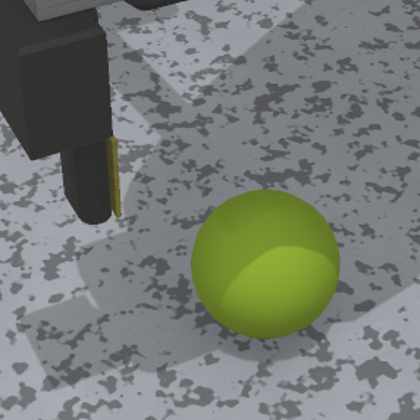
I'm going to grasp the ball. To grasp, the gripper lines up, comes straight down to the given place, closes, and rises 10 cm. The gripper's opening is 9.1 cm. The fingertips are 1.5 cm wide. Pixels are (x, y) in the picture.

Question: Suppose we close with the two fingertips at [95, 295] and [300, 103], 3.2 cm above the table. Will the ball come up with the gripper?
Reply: No
